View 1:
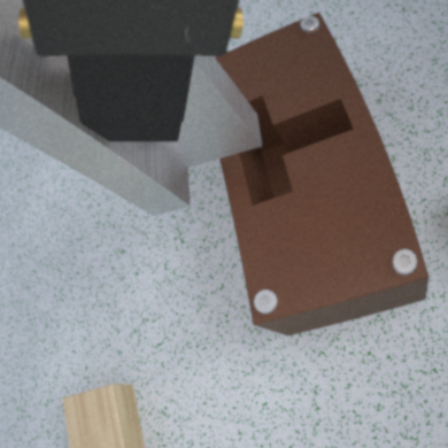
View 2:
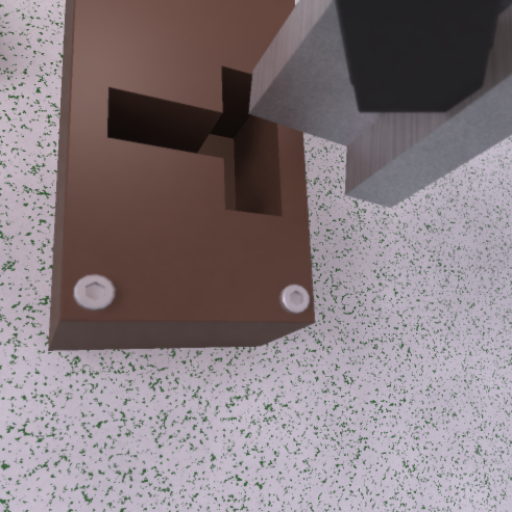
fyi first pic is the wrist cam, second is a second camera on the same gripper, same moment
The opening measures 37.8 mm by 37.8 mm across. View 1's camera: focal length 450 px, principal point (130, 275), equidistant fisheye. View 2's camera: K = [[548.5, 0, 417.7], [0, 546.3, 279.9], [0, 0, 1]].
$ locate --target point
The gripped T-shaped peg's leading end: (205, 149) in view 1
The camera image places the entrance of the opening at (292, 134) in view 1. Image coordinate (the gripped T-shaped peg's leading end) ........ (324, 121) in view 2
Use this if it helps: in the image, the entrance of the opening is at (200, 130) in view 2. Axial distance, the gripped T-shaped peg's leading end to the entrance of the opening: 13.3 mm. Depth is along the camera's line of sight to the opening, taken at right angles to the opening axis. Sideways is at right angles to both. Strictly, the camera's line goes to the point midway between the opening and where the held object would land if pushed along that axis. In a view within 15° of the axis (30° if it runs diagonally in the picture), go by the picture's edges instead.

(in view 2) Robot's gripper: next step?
Turn the gripped T-shaped peg 6° counterclockwise, as seen from its back end. Shift the gripped T-shaped peg 20.3 mm left and 15.2 mm towards the camera. Then slide it straight in.

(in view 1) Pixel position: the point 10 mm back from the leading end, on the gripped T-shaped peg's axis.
(189, 133)

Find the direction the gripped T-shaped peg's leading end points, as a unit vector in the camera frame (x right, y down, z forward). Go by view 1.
[0.58, 0.22, 0.78]

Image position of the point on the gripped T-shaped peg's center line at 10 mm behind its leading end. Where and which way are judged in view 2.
(344, 101)

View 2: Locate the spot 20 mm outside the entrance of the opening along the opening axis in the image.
(227, 85)

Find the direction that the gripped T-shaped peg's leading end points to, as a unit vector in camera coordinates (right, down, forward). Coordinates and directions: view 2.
[-0.58, 0.22, 0.78]

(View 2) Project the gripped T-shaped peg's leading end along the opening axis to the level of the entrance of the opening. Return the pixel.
(301, 145)

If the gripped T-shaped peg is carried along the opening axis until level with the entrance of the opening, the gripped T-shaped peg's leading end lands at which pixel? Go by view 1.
(223, 166)
